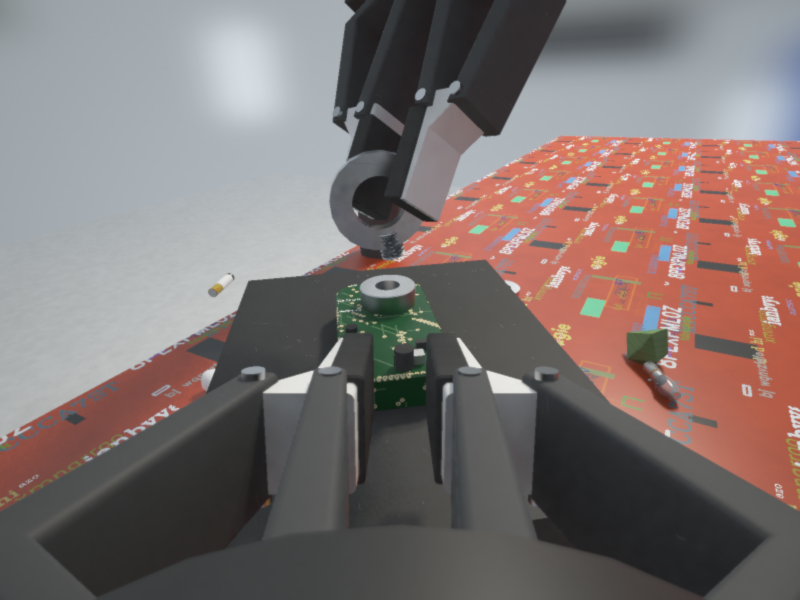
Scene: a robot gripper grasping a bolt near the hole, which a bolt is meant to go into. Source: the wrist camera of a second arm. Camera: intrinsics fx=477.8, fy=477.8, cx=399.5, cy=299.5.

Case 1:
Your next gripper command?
Swing the bolt's top 12.5° right, pivoting on its bottom. Move the bolt 3.5 mm left and 10.0 mm away from the camera. Then slide it straight in.

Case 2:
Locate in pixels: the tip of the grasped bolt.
(394, 255)

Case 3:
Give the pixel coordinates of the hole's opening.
(387, 285)

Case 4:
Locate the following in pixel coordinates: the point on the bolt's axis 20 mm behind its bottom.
(380, 209)

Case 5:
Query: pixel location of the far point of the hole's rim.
(387, 280)

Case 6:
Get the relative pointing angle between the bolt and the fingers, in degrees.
44.2

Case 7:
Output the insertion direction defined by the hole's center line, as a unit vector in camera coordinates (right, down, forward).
[0.04, 0.90, 0.43]

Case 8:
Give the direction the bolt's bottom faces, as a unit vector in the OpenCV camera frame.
[0.25, 0.86, 0.44]

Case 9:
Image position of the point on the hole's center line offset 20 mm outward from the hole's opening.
(385, 242)

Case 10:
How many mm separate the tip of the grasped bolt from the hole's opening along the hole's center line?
17.6 mm

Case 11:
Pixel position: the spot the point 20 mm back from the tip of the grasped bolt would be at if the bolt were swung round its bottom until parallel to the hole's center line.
(391, 207)

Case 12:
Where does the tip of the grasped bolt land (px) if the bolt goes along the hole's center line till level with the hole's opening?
(395, 294)
